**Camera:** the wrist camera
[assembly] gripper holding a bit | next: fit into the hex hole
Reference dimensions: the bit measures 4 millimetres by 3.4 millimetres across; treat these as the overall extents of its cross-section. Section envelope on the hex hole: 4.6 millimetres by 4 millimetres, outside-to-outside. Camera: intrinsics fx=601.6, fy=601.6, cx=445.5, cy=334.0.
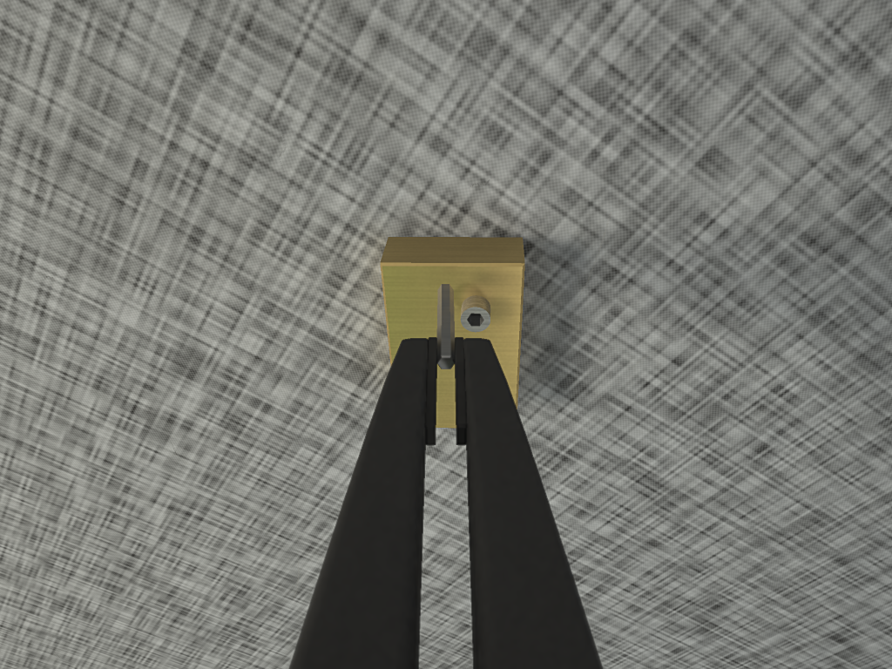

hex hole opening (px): (475, 319)
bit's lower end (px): (445, 289)
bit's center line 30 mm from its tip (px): (446, 358)
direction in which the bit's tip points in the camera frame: [0.00, -0.54, 0.84]
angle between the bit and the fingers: 3°
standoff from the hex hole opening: 1.4 mm
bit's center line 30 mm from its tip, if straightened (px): (436, 362)
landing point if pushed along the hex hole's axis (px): (446, 286)
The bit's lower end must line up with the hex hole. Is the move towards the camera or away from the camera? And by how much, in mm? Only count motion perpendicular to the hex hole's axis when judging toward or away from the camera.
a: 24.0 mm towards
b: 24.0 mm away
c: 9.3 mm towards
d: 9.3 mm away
d
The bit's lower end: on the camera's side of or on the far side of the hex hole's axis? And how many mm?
camera's side, 9.3 mm
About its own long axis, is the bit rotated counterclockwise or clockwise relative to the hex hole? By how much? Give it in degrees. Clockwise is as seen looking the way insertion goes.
clockwise, 2°
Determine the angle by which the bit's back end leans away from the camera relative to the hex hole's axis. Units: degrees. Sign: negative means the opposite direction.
-2
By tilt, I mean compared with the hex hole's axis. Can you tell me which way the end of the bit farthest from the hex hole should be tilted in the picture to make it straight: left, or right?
Left
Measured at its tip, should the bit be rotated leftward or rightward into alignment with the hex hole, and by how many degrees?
Rightward, 4°
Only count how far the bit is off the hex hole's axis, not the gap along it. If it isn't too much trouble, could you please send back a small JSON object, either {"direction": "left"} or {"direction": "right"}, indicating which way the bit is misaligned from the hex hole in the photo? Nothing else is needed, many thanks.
{"direction": "left"}
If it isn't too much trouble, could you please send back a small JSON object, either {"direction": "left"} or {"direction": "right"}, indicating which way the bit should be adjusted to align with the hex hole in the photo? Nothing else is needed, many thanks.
{"direction": "right"}
